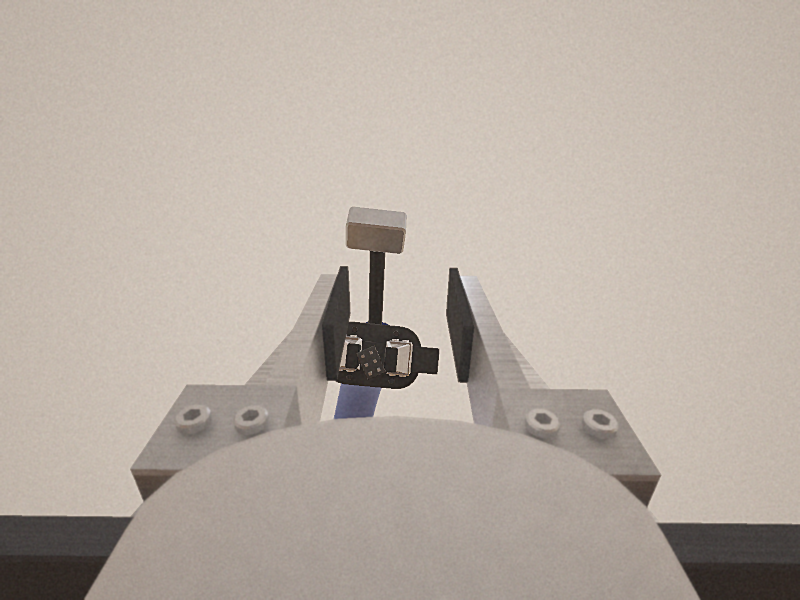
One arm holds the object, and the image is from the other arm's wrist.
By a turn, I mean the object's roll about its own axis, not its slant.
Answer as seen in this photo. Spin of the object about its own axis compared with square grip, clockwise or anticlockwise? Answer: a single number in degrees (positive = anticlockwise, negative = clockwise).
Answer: 29
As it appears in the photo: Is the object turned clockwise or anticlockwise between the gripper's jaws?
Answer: anticlockwise
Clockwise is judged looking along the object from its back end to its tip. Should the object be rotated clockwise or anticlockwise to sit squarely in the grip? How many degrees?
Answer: anticlockwise, 29°
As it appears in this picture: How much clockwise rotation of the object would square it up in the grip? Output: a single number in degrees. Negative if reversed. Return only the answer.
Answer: 29
